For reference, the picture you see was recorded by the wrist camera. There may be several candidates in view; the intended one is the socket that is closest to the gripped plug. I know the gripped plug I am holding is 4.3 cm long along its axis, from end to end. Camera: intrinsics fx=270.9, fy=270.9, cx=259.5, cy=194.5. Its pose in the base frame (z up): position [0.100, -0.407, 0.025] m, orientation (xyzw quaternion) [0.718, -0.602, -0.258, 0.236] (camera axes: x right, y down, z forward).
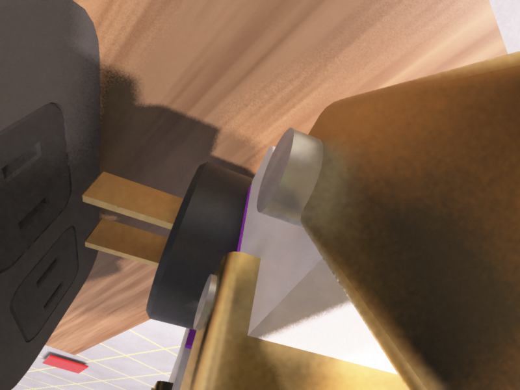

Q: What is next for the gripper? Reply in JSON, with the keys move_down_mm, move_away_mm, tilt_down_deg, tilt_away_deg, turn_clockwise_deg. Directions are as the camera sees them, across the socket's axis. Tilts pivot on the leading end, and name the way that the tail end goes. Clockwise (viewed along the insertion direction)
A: {"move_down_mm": -0.1, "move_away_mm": -0.2, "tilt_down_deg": 0, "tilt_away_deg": 0, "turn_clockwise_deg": 0}

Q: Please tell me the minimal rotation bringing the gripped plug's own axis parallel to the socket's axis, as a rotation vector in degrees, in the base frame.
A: [0, 0, 0]

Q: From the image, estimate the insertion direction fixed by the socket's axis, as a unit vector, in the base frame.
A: [0.24, 0.97, 0.00]
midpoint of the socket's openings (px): (29, 189)
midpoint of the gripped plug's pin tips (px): (92, 209)
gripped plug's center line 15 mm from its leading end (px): (173, 235)
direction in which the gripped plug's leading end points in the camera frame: [-0.92, -0.34, -0.19]
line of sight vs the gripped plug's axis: 72°
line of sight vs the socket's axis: 62°
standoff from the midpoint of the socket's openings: 10.4 mm
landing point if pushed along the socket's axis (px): (30, 190)
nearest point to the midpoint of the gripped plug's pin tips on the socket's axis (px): (92, 209)
